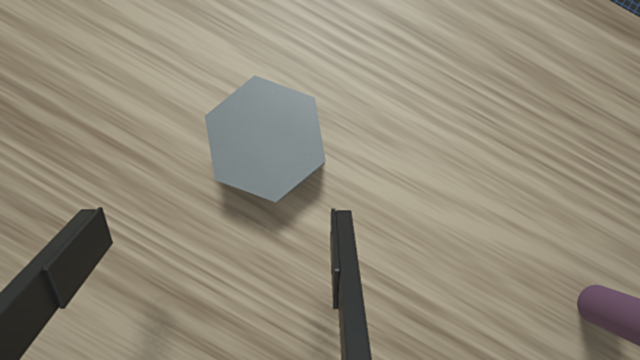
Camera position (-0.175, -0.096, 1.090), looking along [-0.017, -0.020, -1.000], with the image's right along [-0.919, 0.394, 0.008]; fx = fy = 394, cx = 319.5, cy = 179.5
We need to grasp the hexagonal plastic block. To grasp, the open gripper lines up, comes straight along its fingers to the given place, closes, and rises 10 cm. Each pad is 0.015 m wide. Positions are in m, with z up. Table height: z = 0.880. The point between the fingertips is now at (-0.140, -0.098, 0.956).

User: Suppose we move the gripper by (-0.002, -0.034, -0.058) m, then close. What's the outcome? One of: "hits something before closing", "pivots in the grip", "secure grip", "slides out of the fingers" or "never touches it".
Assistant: hits something before closing

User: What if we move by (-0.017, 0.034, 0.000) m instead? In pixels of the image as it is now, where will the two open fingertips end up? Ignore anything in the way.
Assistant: (194, 299) and (416, 300)

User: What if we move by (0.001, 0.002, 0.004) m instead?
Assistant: (100, 233) and (329, 234)

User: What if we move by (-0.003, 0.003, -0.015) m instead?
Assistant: (141, 225) and (340, 226)

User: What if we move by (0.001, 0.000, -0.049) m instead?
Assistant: (163, 216) and (325, 217)
